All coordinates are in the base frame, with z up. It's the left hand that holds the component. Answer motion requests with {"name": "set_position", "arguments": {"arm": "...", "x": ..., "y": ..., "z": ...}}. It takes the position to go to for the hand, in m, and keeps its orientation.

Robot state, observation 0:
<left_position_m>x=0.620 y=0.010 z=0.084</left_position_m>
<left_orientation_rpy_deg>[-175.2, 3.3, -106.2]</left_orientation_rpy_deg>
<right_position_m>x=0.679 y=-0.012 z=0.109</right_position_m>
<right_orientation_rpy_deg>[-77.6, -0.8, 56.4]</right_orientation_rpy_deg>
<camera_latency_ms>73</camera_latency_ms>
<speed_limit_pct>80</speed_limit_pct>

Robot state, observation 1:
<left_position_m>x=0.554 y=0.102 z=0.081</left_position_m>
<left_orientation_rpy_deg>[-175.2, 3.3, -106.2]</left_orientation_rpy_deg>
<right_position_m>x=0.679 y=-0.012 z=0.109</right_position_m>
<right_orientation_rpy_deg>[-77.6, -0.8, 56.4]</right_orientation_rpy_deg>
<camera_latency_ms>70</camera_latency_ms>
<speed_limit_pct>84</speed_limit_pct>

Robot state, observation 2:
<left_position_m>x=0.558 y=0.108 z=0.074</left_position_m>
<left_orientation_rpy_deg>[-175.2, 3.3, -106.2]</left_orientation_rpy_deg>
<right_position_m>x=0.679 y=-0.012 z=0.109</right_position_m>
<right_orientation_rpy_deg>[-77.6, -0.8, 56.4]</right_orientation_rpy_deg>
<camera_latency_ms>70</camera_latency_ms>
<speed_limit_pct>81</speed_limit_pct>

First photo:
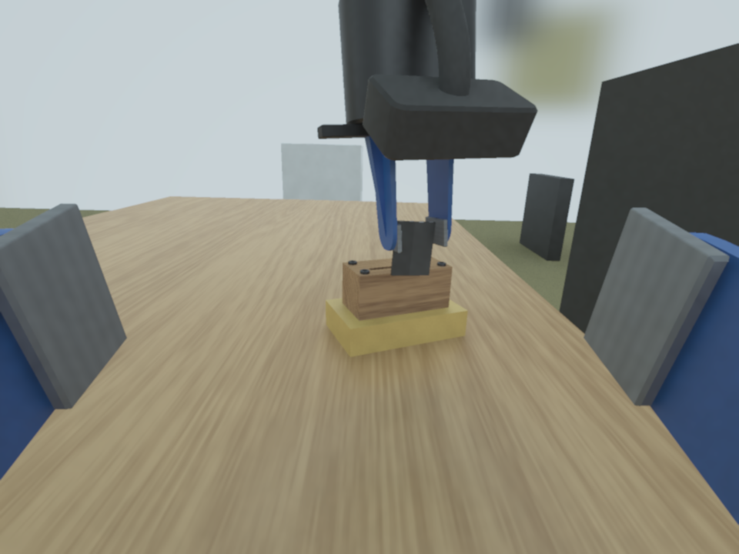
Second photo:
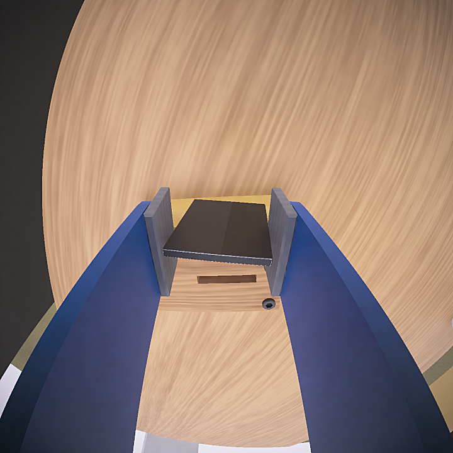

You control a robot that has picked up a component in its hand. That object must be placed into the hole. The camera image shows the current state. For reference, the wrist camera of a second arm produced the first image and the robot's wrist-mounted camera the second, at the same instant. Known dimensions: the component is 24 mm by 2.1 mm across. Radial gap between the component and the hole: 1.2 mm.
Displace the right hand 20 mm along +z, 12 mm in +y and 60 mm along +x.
{"name": "set_position", "arguments": {"arm": "right", "x": 0.739, "y": 0.000, "z": 0.129}}
